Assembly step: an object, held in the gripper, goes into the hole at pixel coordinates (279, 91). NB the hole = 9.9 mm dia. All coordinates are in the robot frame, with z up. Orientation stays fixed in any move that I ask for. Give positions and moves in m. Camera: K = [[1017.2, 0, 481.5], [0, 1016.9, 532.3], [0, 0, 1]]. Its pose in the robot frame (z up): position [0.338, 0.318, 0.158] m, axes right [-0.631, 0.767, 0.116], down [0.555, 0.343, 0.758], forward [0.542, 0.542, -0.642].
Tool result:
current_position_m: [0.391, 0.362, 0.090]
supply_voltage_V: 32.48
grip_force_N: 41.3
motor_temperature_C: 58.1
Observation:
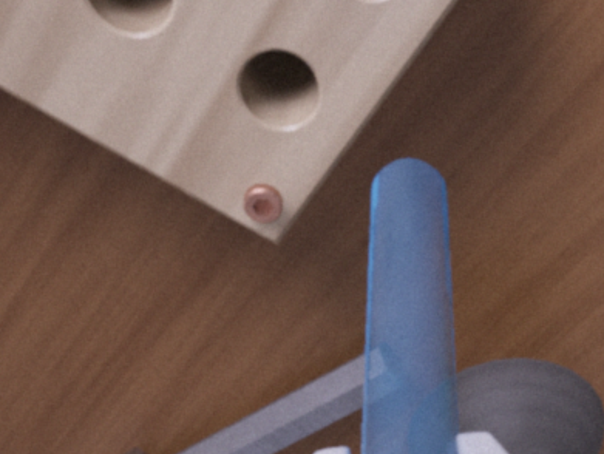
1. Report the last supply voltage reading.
32.48 V

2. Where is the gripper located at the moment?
[0.391, 0.362, 0.090]
